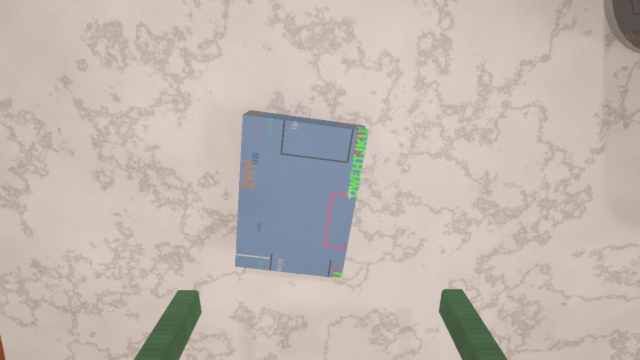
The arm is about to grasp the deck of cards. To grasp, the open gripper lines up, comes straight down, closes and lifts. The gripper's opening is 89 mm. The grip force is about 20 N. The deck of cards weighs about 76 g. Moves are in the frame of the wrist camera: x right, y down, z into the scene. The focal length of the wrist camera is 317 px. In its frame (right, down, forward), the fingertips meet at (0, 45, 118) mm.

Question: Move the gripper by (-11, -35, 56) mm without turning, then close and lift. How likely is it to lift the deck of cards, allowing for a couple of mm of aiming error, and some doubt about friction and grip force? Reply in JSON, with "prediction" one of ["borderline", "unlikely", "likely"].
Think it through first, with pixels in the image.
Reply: Open fingertips: (219, 198) and (381, 198)
Their height above the table: 13 mm
Way in: clear.
The fingers overlap it by 5 mm from their tips.
Width at the pads: 63 mm
Once gripped, the pads press on it about 5° from head-on.
Weight: about 76 g
Center of mass: (297, 197), 1 mm horizontally from the middle of where it's gripped
The pads can hold that.
Answer: {"prediction": "likely"}

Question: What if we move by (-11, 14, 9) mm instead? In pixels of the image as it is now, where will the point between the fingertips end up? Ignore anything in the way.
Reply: (291, 326)

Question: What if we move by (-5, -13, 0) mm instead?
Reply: (308, 265)
